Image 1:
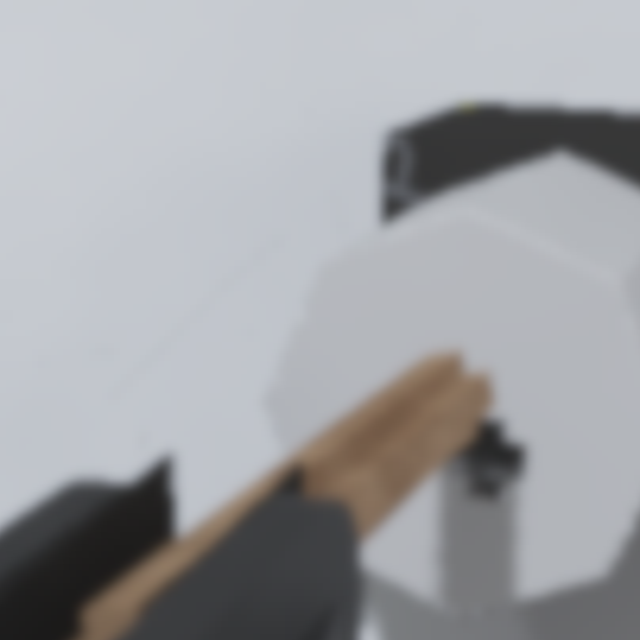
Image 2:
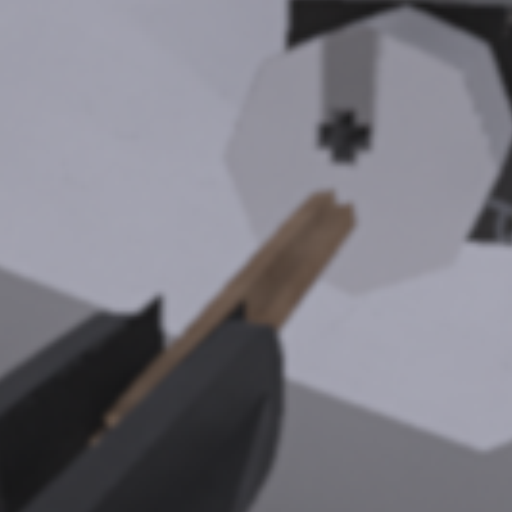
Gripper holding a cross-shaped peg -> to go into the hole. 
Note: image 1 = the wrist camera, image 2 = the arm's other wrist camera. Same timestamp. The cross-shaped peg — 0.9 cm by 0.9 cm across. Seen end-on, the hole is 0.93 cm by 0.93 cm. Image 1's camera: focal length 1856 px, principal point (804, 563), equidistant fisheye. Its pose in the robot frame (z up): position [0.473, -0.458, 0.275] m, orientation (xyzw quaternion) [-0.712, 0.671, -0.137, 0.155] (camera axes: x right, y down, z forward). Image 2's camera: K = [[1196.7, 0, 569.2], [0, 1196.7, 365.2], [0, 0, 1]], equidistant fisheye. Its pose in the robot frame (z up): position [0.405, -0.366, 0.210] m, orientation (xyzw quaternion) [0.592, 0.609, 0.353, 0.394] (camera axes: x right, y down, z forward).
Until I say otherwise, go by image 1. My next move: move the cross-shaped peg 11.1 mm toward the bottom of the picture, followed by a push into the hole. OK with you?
No. Swing the cross-shaped peg's tail end 3° toward the bottom of the picture, pivoting on its tip. Twist it 12° clockwise, as seen from its tail end. Then make that move, and slide it straight in.
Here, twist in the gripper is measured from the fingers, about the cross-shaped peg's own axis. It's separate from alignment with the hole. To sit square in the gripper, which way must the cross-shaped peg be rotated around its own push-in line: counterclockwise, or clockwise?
It must be rotated clockwise, by 12 degrees.
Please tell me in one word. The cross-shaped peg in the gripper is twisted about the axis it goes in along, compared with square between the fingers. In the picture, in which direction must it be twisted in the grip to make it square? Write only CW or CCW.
CW
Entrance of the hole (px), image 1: (483, 460)
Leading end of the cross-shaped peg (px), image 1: (452, 393)
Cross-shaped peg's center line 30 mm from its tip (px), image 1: (370, 463)
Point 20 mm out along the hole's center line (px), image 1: (436, 515)
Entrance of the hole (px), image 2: (343, 136)
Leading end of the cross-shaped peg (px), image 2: (328, 217)
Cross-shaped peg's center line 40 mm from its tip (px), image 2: (259, 300)
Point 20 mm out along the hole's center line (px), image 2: (317, 157)
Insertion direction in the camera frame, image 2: [0.02, -0.35, 0.94]
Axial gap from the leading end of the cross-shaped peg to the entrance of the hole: 12.8 mm
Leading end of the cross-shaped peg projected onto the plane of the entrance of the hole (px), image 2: (344, 200)
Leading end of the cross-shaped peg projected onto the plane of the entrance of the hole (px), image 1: (482, 365)
